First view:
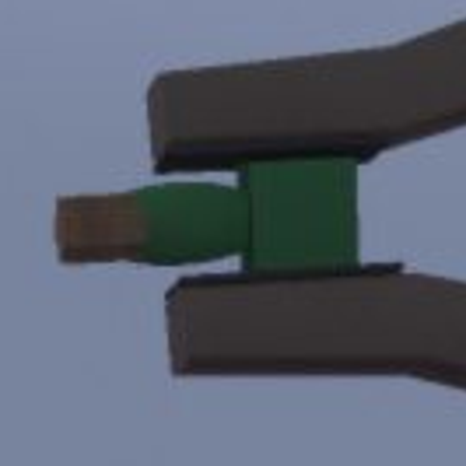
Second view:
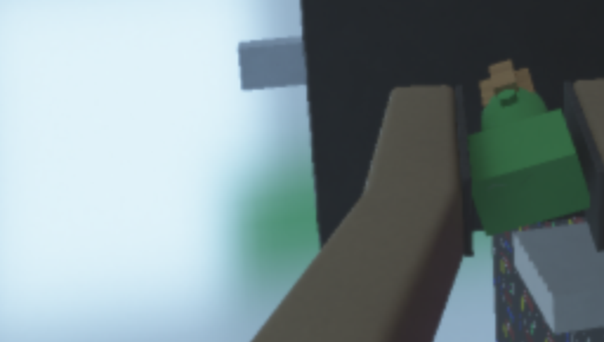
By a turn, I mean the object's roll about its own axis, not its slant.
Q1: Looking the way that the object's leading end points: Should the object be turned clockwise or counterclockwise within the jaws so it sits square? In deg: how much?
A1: 15° clockwise
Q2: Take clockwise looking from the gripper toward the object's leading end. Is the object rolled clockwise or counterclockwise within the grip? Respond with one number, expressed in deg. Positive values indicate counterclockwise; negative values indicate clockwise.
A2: 15
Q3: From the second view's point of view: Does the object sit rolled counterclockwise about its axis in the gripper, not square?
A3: yes
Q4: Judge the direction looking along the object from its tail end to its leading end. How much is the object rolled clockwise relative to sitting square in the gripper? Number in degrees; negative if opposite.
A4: -15
